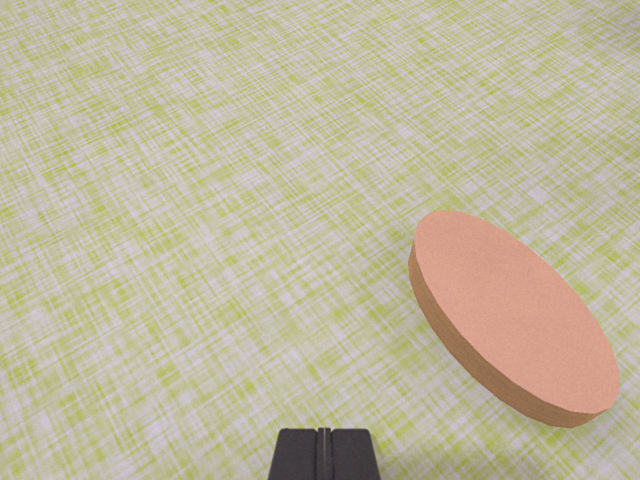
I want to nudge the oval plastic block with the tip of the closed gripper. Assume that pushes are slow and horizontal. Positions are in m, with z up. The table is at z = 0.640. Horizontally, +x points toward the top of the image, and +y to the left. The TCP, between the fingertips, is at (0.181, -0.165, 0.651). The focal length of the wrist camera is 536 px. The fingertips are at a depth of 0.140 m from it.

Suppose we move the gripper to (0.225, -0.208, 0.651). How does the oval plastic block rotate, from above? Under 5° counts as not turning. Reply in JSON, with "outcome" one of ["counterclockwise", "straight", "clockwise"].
{"outcome": "clockwise"}
